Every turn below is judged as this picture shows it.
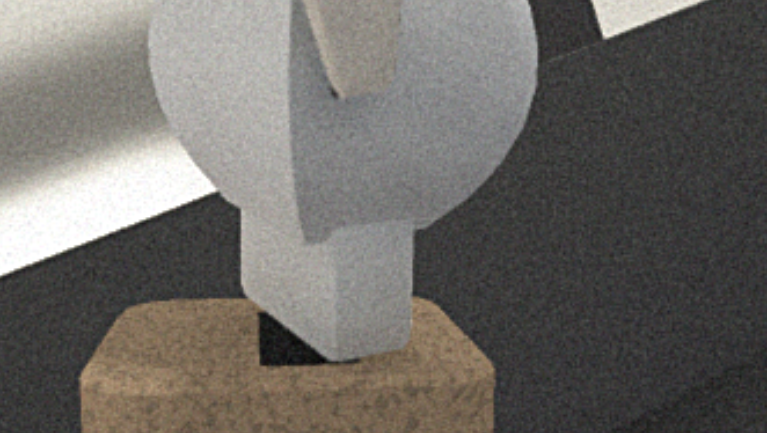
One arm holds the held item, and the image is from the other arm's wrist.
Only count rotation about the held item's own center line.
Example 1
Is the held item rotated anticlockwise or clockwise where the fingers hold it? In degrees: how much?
17.2° anticlockwise
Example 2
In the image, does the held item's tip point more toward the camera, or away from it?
Away
